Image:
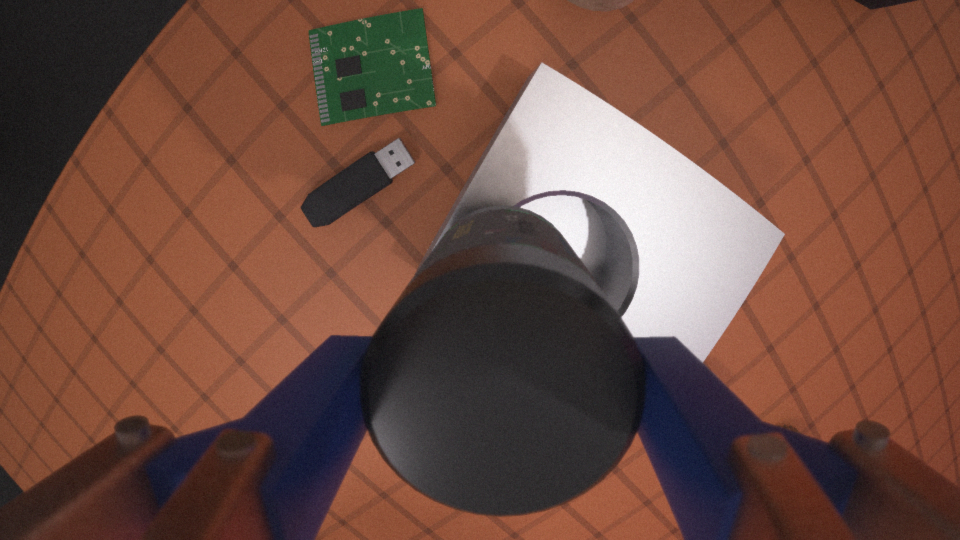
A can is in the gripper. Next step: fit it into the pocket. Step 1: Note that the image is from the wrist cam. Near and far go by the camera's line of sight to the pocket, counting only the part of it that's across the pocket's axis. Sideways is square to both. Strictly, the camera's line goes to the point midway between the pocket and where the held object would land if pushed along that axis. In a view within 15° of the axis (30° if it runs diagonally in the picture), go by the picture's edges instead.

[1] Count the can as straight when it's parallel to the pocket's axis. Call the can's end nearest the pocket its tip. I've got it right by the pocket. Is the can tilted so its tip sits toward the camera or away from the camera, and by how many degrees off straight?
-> Tip away from the camera, 3°
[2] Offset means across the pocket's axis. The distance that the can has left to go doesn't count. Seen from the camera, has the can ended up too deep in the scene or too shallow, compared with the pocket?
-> Too shallow
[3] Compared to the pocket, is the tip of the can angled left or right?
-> Right.
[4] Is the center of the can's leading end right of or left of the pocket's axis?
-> Left
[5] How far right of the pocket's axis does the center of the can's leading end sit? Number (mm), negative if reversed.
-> -17.7
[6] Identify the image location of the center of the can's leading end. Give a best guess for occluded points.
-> (503, 277)
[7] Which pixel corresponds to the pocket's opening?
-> (560, 273)
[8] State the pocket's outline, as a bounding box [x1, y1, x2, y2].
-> [484, 196, 634, 344]
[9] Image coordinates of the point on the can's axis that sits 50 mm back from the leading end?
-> (503, 330)
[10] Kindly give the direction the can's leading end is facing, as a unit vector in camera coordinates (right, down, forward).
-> [0.05, -0.23, 0.97]
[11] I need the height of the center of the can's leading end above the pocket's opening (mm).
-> 11.7 mm
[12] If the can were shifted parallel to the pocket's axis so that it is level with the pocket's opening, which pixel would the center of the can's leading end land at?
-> (501, 267)
